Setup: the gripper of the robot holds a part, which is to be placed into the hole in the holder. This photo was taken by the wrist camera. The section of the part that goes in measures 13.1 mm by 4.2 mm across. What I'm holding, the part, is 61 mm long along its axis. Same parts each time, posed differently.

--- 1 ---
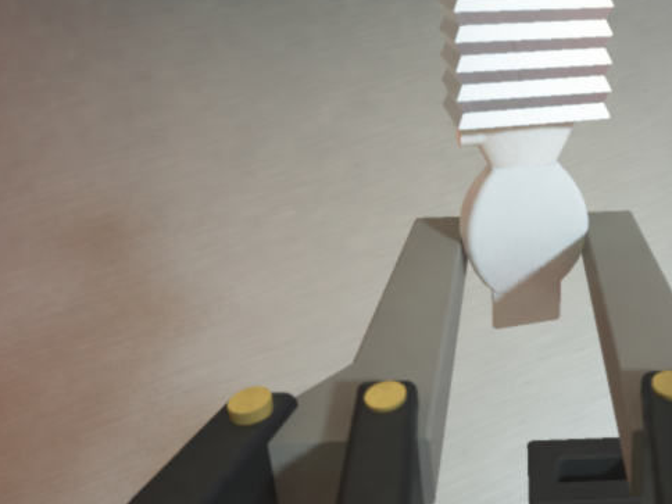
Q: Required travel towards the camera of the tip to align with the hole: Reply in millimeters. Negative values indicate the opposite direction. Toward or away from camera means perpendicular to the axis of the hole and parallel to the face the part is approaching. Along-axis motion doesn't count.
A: 7

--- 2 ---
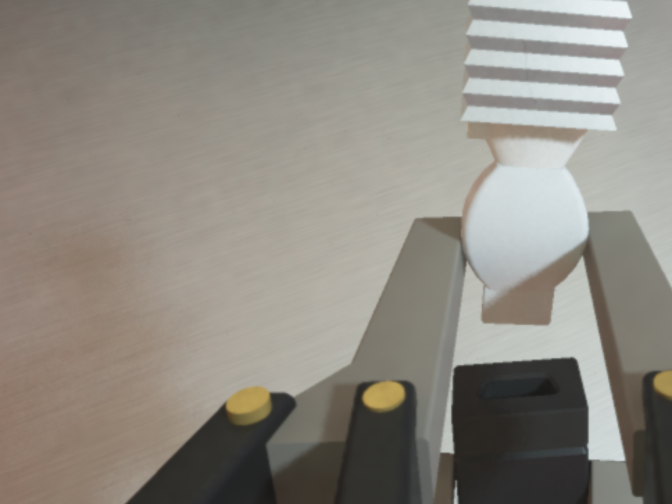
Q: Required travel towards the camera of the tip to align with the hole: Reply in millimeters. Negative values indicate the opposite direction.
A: 3

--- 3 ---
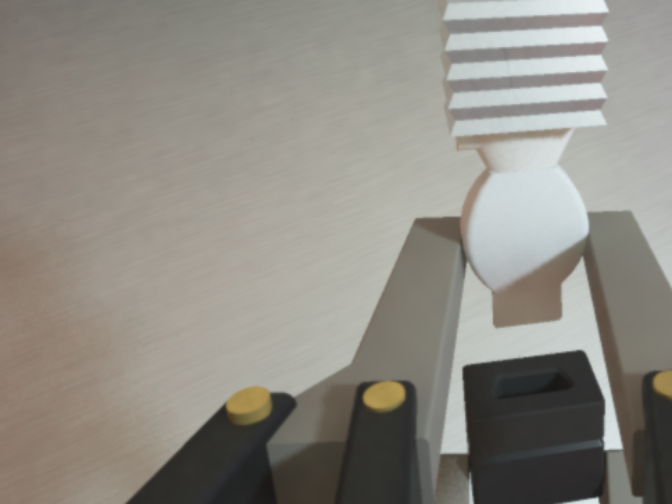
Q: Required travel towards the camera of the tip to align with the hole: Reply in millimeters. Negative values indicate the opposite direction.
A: 5

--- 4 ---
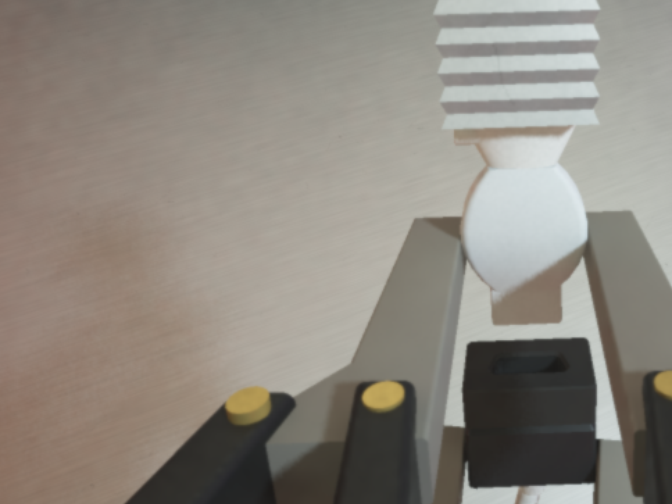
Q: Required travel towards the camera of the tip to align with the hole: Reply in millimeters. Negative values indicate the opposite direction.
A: 0

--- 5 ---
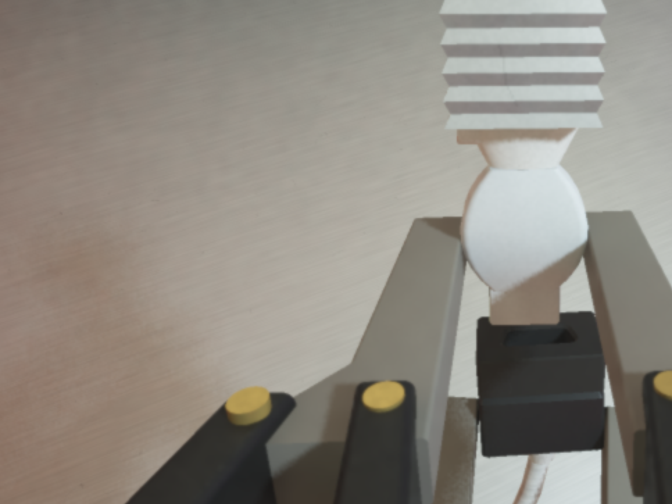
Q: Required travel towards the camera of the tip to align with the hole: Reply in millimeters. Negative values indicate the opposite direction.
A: -6

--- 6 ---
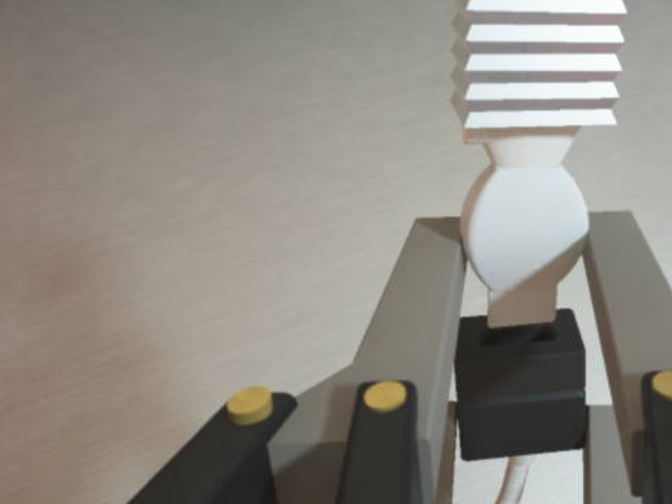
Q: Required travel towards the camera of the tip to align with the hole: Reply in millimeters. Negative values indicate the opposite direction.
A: -4

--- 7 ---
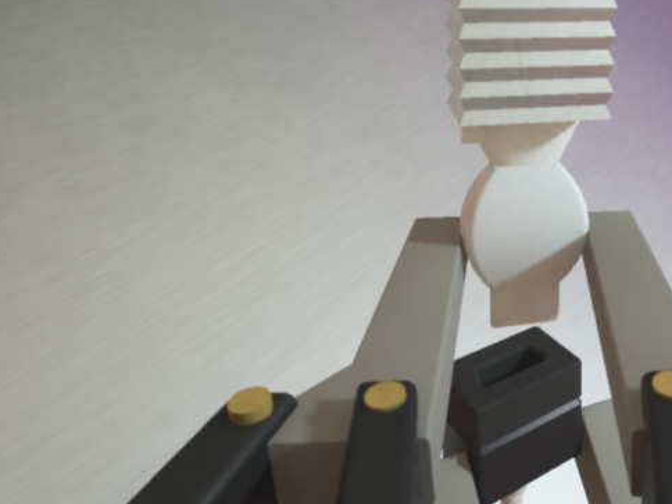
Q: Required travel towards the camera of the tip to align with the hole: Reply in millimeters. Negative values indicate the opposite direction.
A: -2

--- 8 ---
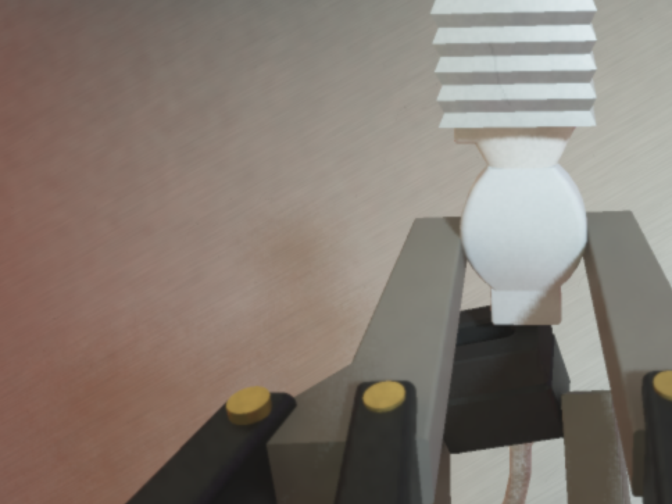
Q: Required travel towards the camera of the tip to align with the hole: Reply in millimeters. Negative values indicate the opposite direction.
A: -5
